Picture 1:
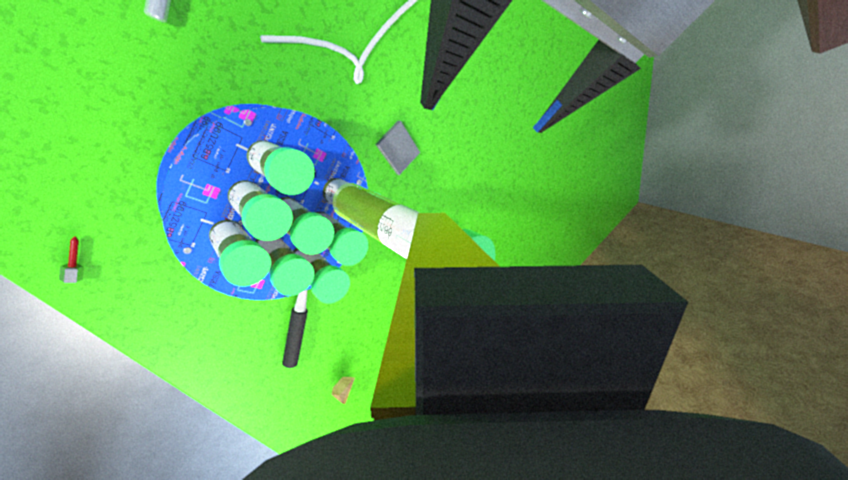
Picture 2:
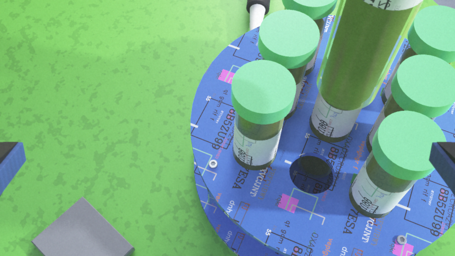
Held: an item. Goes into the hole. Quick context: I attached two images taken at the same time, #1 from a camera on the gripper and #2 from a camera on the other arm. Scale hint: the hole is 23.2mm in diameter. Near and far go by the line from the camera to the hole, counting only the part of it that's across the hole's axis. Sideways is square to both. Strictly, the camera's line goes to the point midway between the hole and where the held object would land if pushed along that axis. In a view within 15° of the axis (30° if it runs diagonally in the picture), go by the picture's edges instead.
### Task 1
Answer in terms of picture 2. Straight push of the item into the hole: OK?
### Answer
Yes. It's lined up and straight, so slide it straight in.
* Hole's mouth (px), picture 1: (302, 175)
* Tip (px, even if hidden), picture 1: (348, 200)
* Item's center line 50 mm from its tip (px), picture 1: (393, 224)
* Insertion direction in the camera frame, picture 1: [-0.61, -0.34, 0.71]
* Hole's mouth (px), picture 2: (312, 172)
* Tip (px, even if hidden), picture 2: (346, 86)
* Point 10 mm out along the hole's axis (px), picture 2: (315, 164)
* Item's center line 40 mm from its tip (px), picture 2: (375, 12)
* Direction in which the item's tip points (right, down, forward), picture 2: [-0.02, 0.49, 0.87]
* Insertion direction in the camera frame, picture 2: [-0.02, 0.49, 0.87]
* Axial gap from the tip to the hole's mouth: 78.4 mm
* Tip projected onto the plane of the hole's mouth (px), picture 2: (312, 172)
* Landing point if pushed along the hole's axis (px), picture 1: (302, 175)
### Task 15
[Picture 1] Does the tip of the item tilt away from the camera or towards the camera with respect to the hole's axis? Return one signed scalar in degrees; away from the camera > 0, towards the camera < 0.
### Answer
0
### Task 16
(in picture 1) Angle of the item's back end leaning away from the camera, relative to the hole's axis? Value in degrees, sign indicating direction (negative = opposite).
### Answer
0
